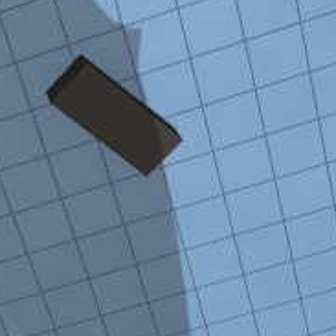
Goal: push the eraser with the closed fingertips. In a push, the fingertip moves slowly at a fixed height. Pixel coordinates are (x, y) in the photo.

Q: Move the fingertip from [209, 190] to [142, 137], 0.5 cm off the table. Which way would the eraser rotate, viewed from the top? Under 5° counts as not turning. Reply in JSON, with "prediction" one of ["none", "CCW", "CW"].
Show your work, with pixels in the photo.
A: In the photo, it goes mostly left.
The center of mass is at [114, 115].
The push's line passes through the center of mass.
Pushing left, through the center of mass, slides it with almost no turn.
Answer: {"prediction": "none"}
